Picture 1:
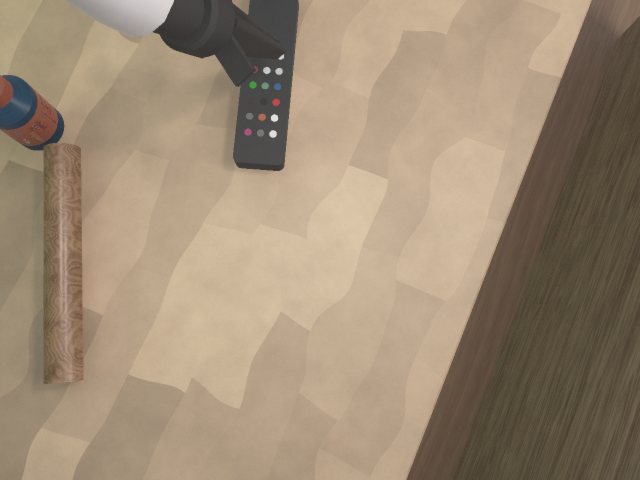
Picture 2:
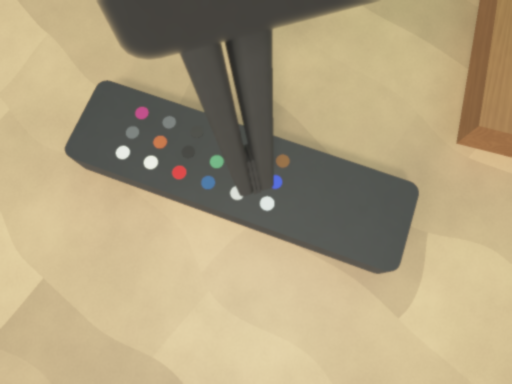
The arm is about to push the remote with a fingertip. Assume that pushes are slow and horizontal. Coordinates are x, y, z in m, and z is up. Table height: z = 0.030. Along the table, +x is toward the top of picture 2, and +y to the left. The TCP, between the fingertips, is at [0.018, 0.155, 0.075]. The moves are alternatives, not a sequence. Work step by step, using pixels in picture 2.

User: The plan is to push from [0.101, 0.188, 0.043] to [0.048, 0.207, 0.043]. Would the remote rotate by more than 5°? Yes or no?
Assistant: Center of mass: [239, 174]
Path: [198, 61] to [159, 147]
Looking along the push, its line passes 0.046 m right of the center of mass.
Pushing on the right turns it counterclockwise.
Answer: Yes

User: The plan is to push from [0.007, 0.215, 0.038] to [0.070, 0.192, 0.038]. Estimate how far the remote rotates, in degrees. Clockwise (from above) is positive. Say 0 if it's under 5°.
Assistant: Center of mass: [239, 174]
Path: [141, 223] to [190, 114]
Looking along the push, its line passes 0.039 m left of the center of mass.
Pushing on the left turns it clockwise.
Answer: 35

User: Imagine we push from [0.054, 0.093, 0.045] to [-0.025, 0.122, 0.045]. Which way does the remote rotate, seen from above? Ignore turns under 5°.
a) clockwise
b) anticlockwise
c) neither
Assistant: Center of mass: [239, 174]
Path: [370, 136] to [322, 287]
Looking along the push, its line passes 0.059 m left of the center of mass.
Pushing on the left turns it clockwise.
Answer: a

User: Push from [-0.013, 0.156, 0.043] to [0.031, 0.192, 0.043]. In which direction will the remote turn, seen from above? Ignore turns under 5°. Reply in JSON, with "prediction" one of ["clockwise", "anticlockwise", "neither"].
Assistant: Center of mass: [239, 174]
Path: [254, 260] to [185, 177]
Looking along the push, its line passes 0.023 m left of the center of mass.
Pushing on the left turns it clockwise.
Answer: {"prediction": "clockwise"}
